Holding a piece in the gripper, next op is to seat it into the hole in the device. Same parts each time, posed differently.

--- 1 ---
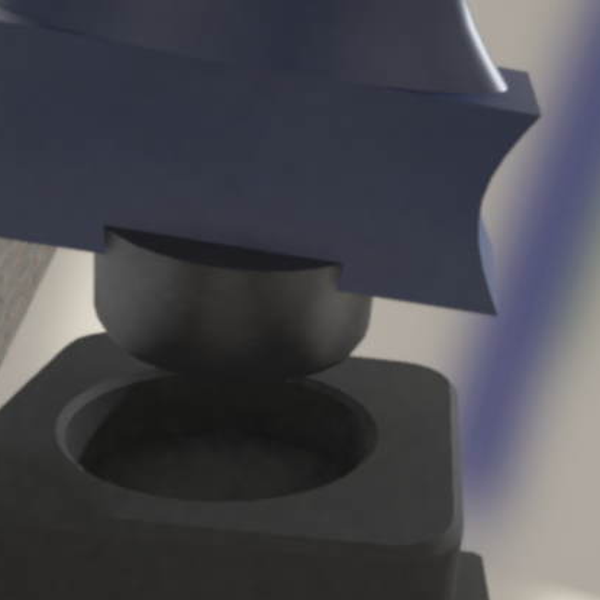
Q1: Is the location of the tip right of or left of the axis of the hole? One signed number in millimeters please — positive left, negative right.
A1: -0.8
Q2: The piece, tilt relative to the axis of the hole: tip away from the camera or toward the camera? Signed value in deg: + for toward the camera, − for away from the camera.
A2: -8

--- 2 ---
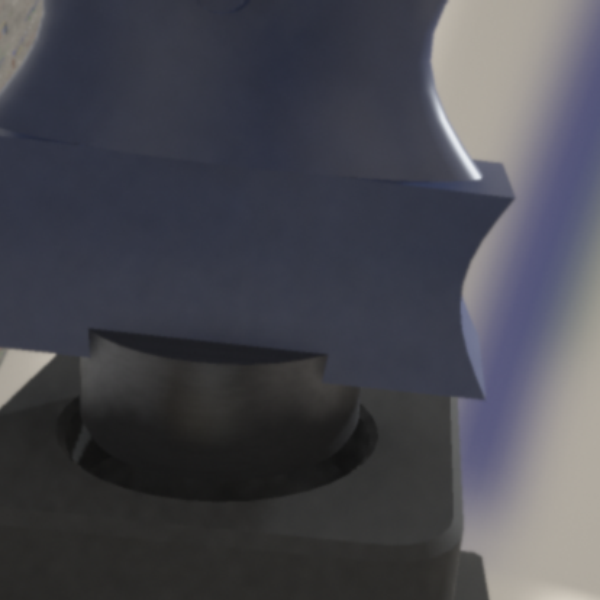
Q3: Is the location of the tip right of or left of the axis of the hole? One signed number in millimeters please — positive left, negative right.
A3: 0.0
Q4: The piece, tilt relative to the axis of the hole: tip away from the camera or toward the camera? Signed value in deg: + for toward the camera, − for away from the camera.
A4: 0

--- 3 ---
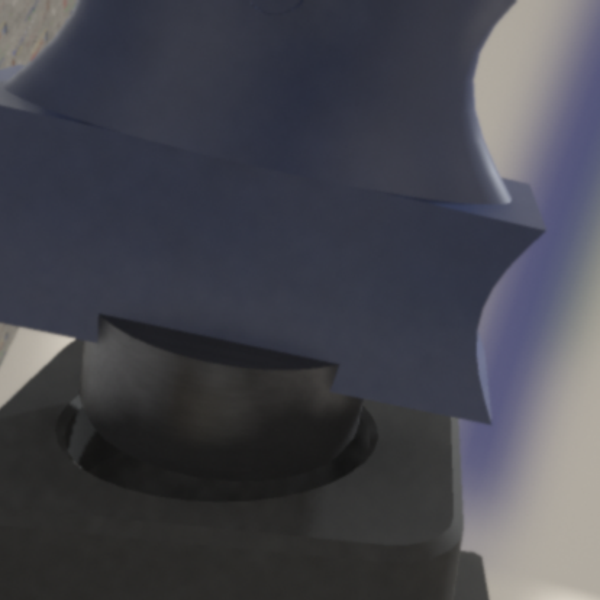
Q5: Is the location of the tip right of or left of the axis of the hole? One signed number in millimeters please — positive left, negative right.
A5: 0.2
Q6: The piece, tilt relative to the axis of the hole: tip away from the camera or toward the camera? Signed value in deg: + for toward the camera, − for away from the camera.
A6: -3

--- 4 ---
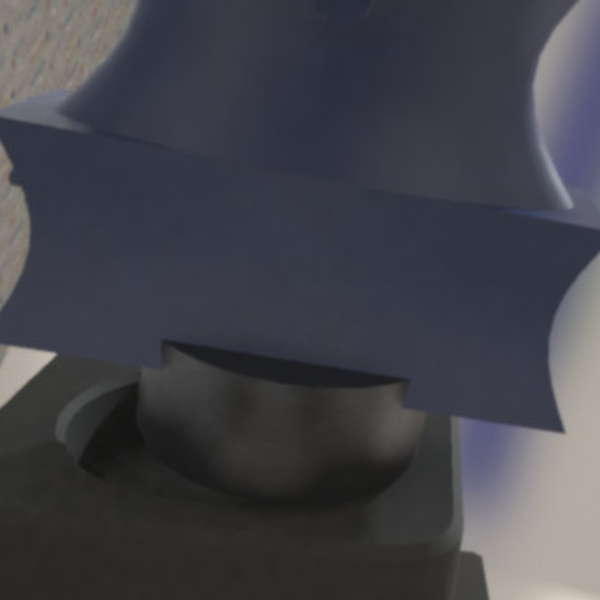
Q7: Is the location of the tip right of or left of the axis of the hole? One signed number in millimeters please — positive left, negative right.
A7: -6.5
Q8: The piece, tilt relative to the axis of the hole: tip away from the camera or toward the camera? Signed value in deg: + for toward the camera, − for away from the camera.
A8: -1

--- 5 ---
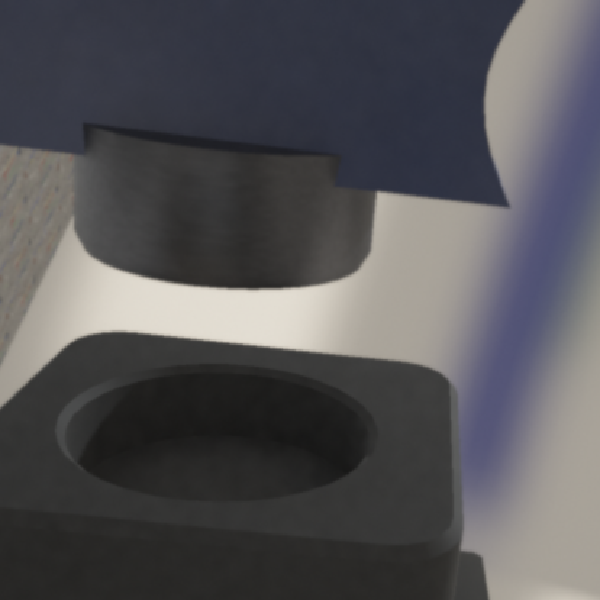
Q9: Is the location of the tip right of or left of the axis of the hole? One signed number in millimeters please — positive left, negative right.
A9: 0.4
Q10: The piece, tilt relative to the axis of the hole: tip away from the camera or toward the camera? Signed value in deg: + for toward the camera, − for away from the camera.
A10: 0

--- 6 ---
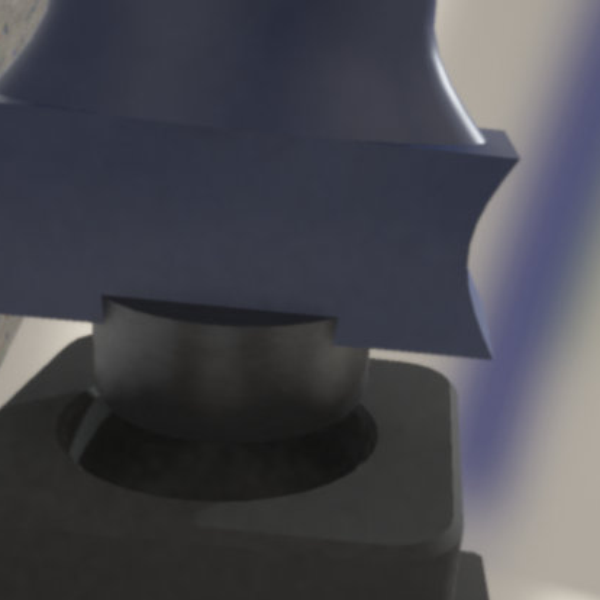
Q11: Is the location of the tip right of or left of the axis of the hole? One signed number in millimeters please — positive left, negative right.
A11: -1.0

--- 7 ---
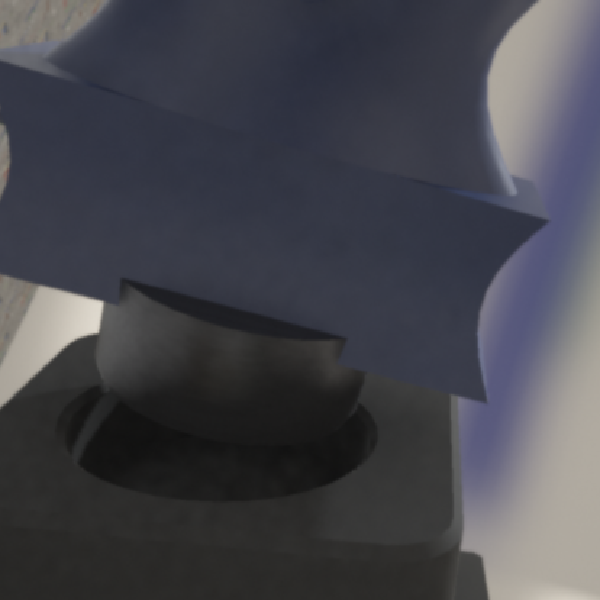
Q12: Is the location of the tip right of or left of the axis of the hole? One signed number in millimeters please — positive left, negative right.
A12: -0.5
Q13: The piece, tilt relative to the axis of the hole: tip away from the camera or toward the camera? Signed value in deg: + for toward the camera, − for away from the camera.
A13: -2

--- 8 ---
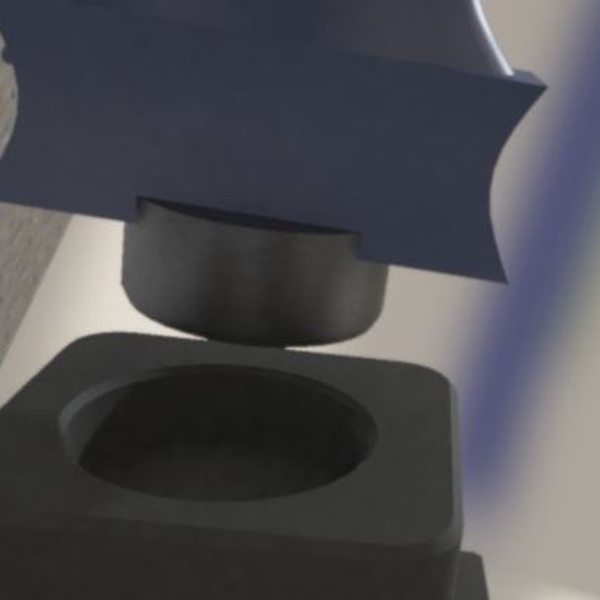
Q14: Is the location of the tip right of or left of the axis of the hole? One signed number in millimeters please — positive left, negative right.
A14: -2.9
